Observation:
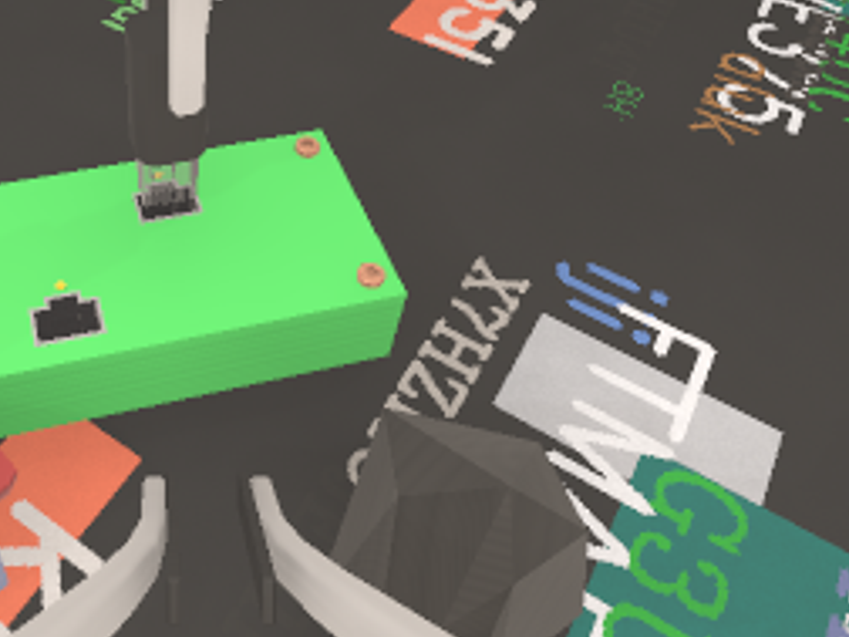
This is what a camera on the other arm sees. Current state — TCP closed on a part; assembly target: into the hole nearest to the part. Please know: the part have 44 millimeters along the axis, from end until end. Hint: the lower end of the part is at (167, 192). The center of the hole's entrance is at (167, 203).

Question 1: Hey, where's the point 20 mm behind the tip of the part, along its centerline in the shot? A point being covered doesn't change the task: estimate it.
(167, 124)

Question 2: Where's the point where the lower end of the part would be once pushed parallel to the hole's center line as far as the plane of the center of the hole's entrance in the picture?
(167, 203)

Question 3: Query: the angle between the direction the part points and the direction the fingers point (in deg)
0 degrees

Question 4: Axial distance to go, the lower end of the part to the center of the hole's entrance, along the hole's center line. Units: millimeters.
4 mm

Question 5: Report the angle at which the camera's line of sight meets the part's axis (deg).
43 degrees

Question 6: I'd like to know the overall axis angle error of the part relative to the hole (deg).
0 degrees
